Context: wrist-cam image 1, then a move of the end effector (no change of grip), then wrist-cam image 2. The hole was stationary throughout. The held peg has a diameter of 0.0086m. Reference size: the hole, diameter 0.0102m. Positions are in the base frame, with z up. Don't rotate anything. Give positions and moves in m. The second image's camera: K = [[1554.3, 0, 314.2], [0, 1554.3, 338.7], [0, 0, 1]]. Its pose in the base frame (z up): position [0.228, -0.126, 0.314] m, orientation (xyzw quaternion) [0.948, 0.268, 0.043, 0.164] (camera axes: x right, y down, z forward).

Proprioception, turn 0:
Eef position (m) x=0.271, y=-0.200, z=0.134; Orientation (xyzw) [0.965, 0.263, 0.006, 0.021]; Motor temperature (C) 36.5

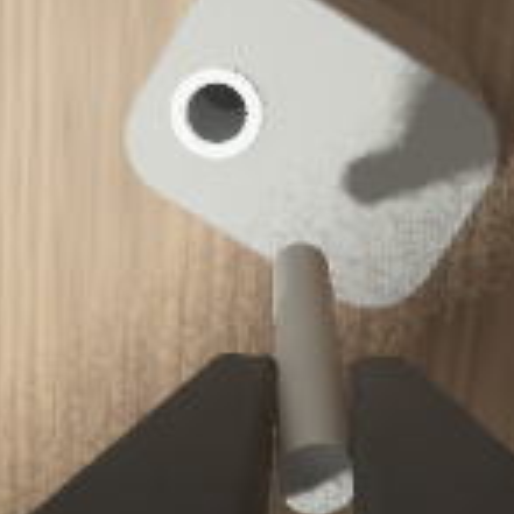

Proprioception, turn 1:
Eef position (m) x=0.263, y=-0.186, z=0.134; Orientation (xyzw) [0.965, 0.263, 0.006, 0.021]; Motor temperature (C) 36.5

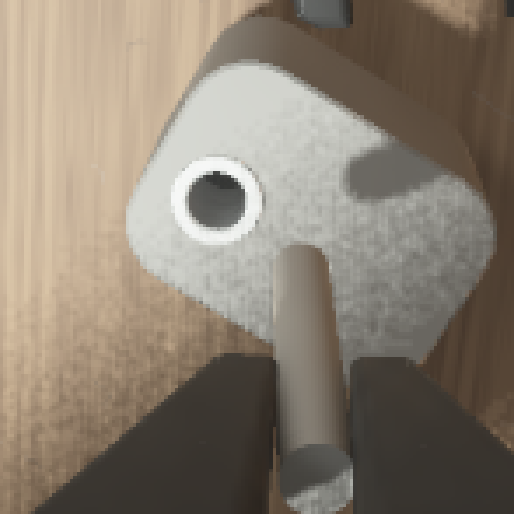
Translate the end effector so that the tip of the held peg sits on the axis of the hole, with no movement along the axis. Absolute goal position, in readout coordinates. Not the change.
x=0.249, y=-0.192, z=0.134
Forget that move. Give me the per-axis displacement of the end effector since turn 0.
x=-0.008, y=0.014, z=0.000
